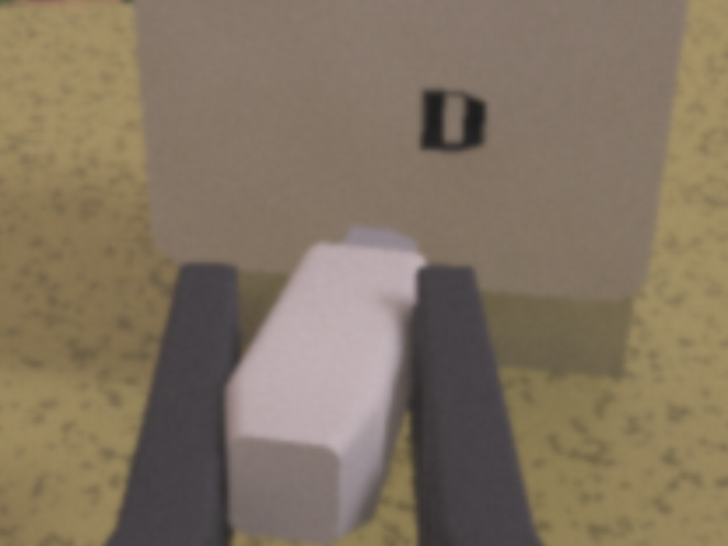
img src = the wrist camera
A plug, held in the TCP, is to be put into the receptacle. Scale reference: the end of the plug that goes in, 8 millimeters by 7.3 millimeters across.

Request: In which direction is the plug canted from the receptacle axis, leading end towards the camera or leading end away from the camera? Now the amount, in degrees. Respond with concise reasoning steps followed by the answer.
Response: Leading end at [383, 262]
30 mm back along its center line: [332, 379]
If it were straight, that would be at [347, 445]
The difference has a component of 55.2 px towards the camera
At about 8.37 px/mm, that's 55.2 / 8.37 = 6.6 mm
Its back end leans asin(6.6 / 30) = 13° that way, so its leading end points away from the camera
=> Away, 13 deg
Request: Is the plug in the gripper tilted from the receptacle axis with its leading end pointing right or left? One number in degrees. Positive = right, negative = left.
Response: +4
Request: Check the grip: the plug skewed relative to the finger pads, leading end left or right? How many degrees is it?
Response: Right, 11 deg
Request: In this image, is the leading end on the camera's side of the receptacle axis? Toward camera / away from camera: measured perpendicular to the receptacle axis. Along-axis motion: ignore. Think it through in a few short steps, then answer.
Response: Leading end at [383, 262], receptacle at [453, 121]
Gap along the axis ≈ 22.5 mm
Pushed straight in, it lands at [403, 161]
Its miss has a component of 47.1 px away from the camera
Scale that way ≈ 7.03 px/mm
Offset = 47.1 / 7.03 = 6.7 mm
=> No
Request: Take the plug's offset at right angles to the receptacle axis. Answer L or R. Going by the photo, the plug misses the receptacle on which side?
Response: L
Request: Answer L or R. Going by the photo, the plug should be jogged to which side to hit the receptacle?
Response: R
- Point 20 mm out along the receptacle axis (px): [441, 207]
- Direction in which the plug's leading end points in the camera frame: [0.21, -0.29, 0.93]
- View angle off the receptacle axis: 28 deg
